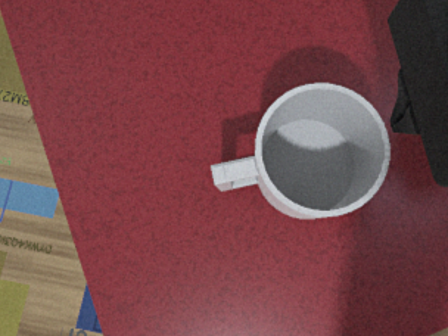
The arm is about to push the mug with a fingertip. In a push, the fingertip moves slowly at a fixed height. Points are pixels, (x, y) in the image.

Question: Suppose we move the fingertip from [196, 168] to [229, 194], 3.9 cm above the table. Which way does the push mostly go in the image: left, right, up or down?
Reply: right

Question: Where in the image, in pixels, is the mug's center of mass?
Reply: [303, 161]

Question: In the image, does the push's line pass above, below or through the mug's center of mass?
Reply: Below it

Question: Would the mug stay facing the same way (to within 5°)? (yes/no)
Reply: no
